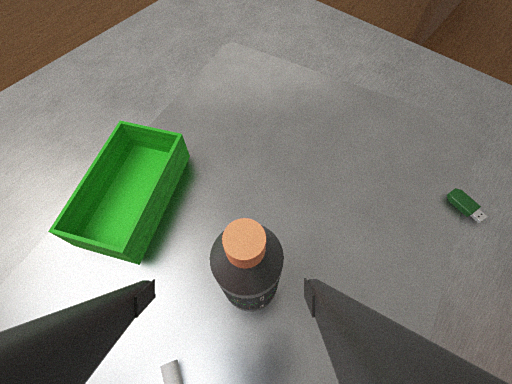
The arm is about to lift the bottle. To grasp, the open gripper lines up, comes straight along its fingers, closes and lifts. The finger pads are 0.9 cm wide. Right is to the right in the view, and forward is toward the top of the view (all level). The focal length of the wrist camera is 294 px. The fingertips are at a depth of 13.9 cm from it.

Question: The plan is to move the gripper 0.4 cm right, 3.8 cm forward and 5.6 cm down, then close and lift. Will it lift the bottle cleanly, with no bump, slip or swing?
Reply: Yes

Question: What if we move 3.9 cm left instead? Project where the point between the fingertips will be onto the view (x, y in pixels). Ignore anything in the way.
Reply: [147, 288]

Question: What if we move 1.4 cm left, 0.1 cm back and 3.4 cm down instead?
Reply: [211, 300]
